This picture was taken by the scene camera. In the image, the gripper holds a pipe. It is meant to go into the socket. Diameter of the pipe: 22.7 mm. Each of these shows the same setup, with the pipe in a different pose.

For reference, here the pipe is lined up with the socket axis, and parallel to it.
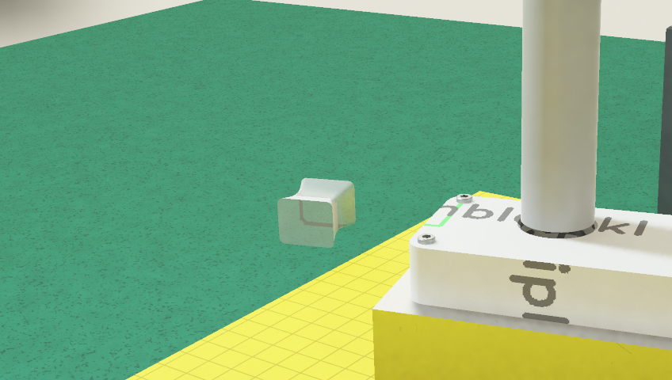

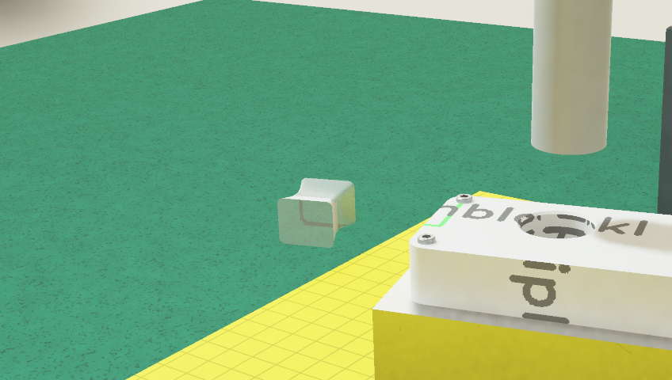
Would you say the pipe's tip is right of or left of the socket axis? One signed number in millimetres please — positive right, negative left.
2.9
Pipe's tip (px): [568, 143]
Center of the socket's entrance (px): [557, 224]
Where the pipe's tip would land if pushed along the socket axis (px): [566, 222]
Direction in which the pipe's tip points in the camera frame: [0.03, 0.94, 0.34]
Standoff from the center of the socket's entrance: 25.7 mm

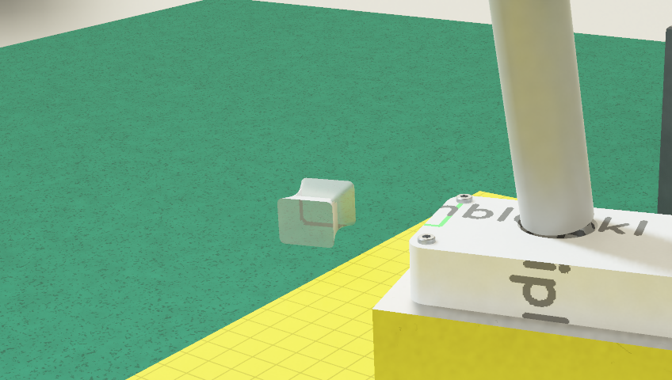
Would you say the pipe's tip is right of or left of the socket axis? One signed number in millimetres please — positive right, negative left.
-0.1
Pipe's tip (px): [557, 216]
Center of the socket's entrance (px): [557, 224]
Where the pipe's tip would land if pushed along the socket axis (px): [557, 224]
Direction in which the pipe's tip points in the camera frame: [0.19, 0.87, 0.44]
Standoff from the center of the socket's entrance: 2.4 mm

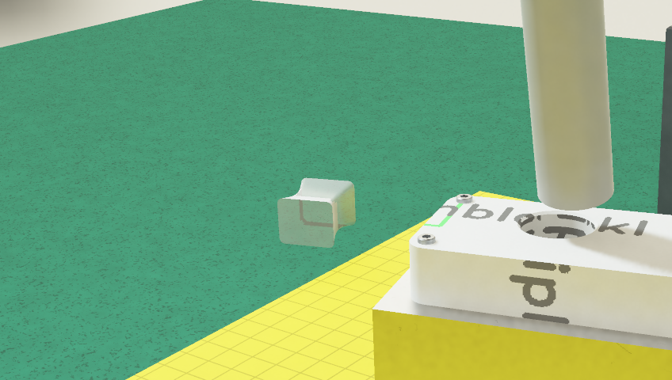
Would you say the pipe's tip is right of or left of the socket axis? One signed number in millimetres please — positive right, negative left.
5.2
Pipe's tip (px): [575, 191]
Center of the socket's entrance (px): [557, 224]
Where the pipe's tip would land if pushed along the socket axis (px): [574, 232]
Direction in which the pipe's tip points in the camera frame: [0.16, 0.87, 0.48]
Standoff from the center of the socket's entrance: 13.3 mm
